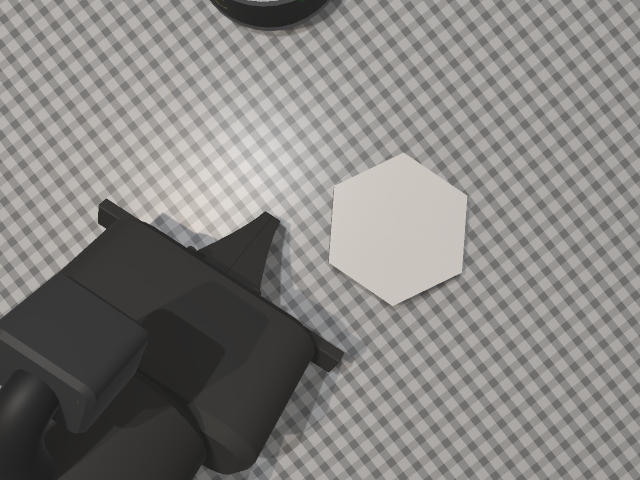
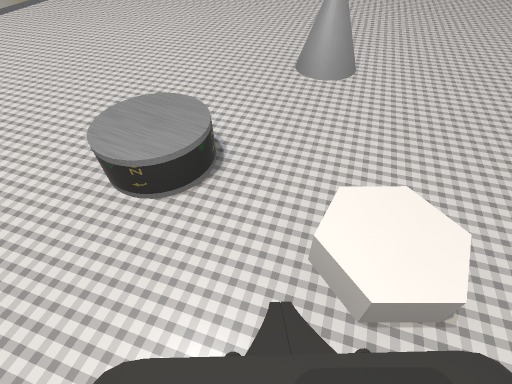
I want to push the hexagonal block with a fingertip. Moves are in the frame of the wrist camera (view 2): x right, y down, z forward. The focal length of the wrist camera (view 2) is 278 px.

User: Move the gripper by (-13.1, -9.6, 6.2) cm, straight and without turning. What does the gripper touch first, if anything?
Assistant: The can

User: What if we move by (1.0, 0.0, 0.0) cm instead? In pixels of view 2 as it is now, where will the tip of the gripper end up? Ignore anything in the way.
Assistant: (301, 309)
